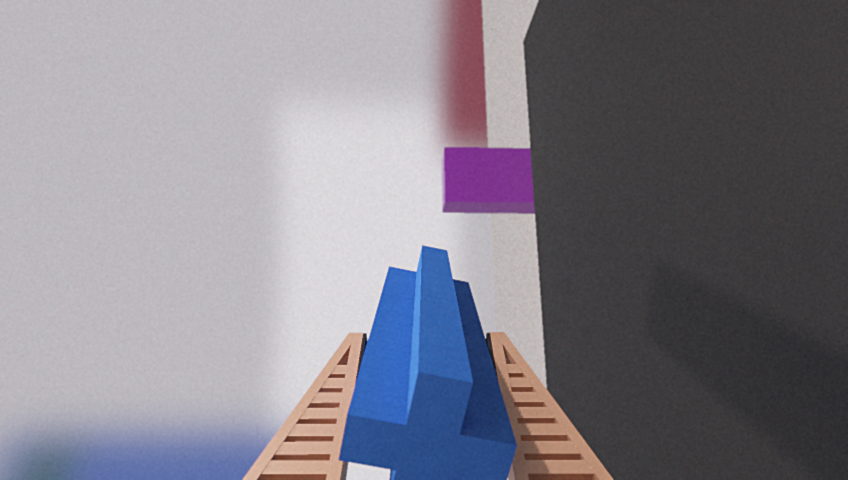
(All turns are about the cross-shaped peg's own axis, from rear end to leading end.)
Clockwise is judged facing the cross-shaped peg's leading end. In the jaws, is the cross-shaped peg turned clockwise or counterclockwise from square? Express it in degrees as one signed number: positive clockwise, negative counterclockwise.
-12

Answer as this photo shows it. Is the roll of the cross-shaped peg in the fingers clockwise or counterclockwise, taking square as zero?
clockwise

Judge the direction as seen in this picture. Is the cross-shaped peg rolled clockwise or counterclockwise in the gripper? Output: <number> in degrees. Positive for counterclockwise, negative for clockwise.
-12
